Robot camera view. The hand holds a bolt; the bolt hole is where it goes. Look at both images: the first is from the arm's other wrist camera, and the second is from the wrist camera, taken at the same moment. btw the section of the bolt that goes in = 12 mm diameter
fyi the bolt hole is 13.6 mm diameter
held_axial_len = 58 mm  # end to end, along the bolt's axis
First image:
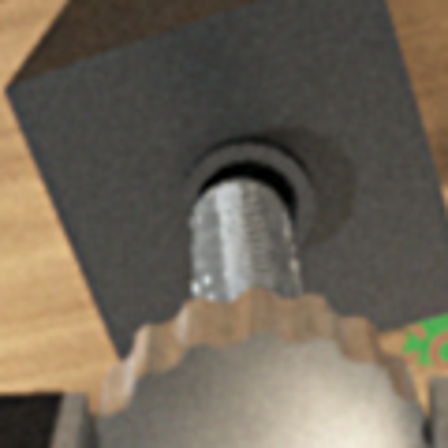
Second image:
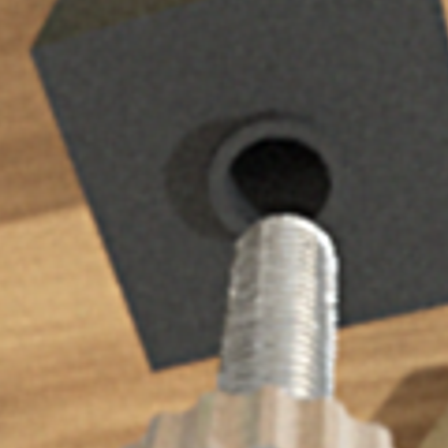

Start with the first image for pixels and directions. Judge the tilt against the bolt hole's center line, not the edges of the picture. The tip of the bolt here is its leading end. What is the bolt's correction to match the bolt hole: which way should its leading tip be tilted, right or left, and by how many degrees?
Right, 3 degrees
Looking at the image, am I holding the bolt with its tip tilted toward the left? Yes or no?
Yes
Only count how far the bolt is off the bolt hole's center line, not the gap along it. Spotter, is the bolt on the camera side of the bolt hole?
Yes
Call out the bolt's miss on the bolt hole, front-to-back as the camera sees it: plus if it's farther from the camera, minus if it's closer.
-3 mm
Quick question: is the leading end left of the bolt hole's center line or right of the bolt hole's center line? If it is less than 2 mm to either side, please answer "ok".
ok
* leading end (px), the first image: (240,224)
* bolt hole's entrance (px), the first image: (247,207)
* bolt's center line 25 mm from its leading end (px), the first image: (247,313)
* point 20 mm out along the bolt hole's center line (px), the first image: (245,268)
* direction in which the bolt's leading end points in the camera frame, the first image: [-0.05, -0.55, 0.83]
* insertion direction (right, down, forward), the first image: [0.00, -0.55, 0.84]
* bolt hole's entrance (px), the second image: (278,184)
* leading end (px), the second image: (284,259)
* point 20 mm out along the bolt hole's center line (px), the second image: (280,255)
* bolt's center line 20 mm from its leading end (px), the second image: (277,345)
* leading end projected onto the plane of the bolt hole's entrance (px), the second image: (282,208)
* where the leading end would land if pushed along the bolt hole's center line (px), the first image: (242,184)
